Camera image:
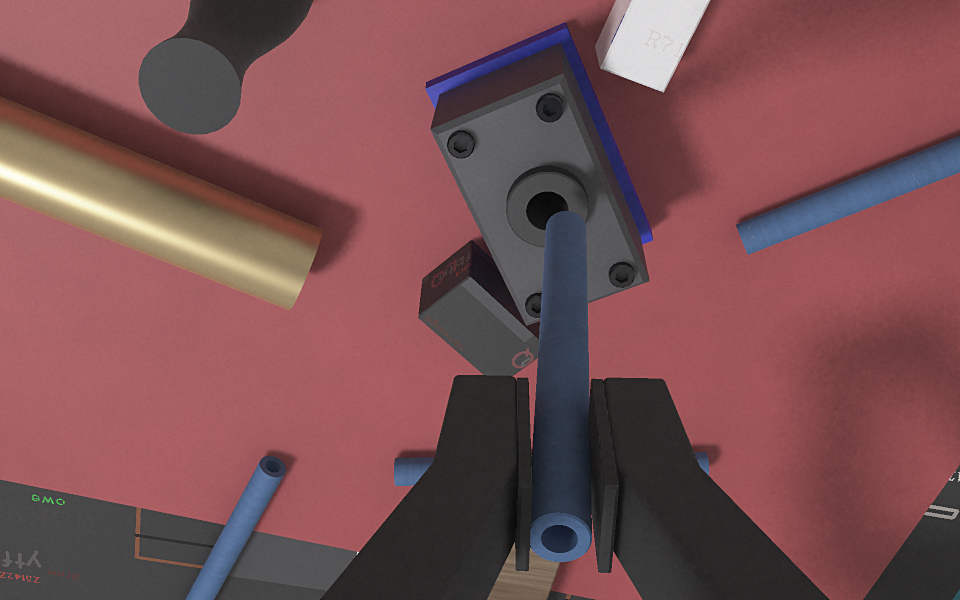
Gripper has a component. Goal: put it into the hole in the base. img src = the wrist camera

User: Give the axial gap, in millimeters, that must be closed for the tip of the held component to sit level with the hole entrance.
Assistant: 13 mm
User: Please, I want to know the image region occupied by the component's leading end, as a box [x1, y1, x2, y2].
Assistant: [545, 210, 586, 247]
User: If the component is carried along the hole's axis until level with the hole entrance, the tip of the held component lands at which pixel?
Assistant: (564, 205)
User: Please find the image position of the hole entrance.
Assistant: (547, 211)
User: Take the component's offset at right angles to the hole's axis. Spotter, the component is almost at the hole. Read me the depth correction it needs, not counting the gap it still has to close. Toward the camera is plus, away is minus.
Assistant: -1 mm
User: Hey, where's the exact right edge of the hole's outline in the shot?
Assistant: (568, 210)
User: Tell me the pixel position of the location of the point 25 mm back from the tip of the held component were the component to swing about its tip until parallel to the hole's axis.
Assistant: (569, 281)
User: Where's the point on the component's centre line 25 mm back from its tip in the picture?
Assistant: (564, 282)
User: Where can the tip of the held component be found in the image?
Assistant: (566, 229)
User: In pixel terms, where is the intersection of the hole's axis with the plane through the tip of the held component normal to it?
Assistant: (547, 234)
